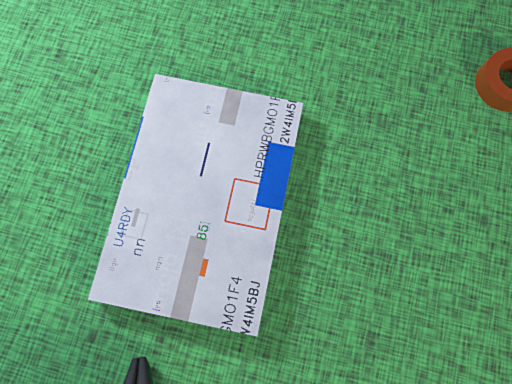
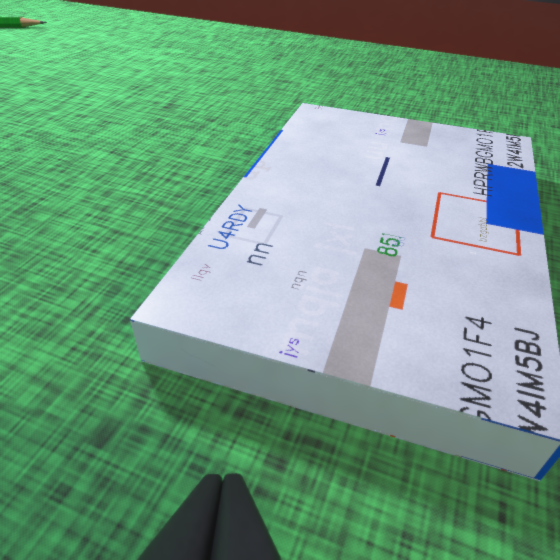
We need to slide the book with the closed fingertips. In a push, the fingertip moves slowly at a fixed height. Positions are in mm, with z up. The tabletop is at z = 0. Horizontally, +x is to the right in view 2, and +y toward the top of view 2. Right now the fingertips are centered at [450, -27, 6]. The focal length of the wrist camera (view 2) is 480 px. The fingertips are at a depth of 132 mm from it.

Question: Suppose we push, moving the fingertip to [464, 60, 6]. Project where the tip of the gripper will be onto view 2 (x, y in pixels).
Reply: [275, 286]

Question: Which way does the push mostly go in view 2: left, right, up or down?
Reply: up

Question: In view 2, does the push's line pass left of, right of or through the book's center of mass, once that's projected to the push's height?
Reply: Left of it

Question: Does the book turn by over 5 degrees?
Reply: Yes.
